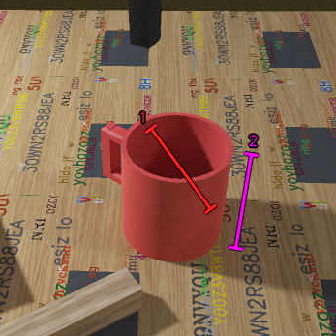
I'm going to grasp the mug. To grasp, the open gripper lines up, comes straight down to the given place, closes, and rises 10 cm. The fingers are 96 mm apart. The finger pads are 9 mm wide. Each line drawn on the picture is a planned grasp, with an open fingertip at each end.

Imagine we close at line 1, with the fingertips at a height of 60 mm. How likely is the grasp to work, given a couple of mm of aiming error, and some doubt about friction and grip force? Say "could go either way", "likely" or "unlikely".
likely
